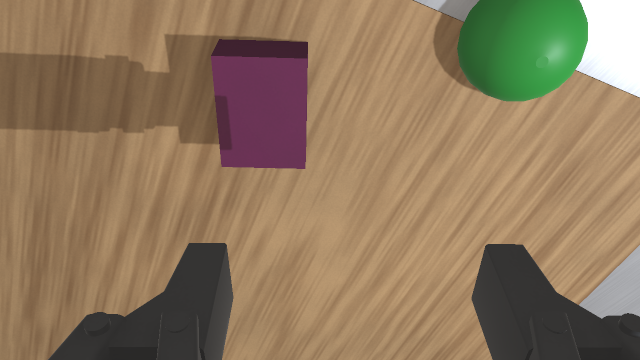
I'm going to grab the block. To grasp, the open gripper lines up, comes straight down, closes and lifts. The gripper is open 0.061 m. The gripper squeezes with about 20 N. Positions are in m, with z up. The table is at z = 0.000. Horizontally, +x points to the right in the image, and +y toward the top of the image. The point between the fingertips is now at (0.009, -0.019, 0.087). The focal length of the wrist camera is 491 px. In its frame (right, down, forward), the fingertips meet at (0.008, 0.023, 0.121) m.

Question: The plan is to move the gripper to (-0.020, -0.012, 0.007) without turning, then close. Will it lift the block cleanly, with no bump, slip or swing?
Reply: Yes

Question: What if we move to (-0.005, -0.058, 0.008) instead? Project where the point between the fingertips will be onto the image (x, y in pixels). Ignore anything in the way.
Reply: (306, 204)

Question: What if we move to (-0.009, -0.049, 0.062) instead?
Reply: (289, 284)

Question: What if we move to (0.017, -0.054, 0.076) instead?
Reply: (375, 328)

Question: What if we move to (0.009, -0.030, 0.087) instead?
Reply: (352, 303)

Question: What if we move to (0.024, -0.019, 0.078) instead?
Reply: (411, 246)

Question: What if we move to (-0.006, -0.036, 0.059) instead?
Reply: (299, 247)

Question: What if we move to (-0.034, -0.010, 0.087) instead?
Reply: (174, 246)

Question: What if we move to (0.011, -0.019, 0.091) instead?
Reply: (364, 284)
